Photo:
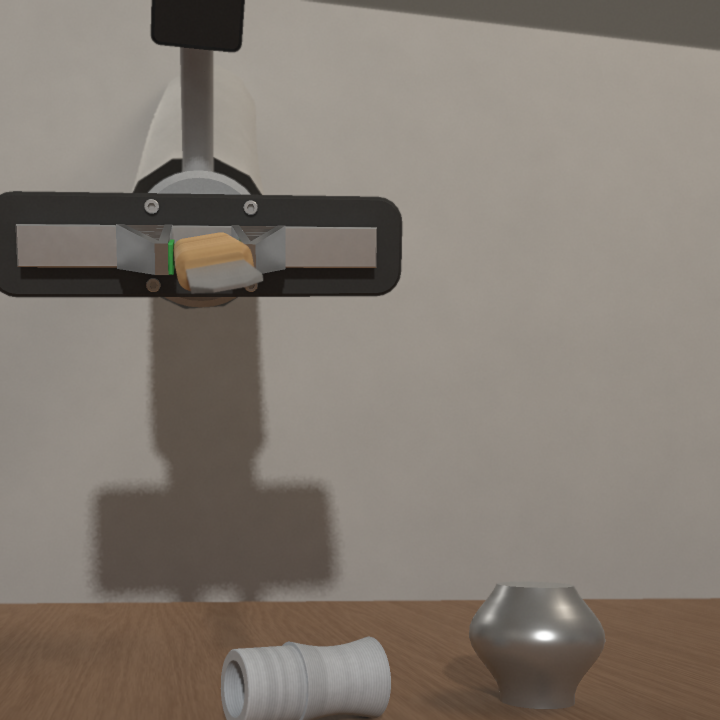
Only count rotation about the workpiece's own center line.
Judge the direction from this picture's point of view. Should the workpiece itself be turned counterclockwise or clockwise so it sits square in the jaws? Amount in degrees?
10 degrees clockwise
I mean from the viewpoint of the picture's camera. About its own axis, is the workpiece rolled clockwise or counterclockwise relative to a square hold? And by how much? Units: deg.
10 degrees counterclockwise
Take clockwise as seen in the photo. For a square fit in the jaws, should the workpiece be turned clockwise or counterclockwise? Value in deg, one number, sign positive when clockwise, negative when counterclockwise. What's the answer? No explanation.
10
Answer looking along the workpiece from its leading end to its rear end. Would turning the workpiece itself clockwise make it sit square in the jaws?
yes
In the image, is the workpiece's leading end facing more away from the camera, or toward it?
toward
